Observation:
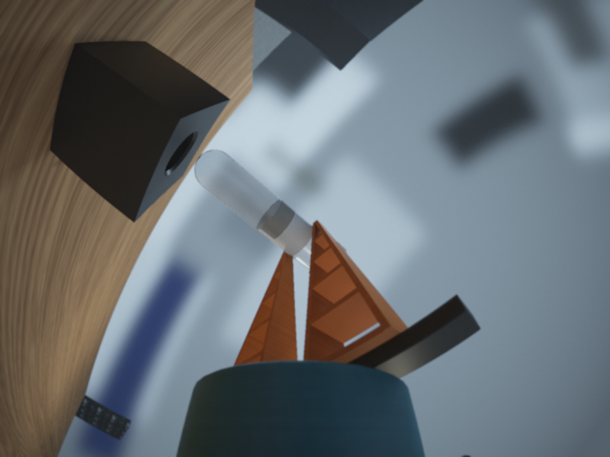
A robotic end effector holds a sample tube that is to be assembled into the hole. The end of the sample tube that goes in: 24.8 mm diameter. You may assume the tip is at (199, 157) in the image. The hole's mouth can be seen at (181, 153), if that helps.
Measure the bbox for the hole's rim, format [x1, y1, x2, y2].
[166, 133, 196, 173]

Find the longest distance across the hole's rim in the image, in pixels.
48

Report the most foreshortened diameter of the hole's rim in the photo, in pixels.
10

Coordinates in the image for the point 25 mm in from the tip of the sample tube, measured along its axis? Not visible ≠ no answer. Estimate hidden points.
(230, 182)

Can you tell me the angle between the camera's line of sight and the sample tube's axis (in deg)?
82

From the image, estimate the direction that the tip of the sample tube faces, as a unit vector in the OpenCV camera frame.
[-0.72, -0.60, -0.34]

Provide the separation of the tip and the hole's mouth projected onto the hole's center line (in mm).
7

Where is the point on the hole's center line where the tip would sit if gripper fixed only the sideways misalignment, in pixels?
(190, 160)

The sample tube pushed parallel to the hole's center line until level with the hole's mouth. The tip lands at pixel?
(190, 150)

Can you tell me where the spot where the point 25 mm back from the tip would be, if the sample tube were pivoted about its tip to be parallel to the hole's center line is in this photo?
(231, 181)

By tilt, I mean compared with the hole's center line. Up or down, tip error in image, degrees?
Up 3°

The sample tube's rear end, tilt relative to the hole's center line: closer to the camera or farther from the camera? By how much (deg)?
1° farther

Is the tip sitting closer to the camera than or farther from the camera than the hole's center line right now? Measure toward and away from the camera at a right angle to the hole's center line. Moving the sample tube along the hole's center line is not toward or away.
Farther

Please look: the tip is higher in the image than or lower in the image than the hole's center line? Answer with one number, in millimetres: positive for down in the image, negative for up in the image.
-4

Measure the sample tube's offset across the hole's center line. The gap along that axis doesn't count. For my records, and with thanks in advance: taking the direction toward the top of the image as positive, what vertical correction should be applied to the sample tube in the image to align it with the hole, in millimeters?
-4 mm
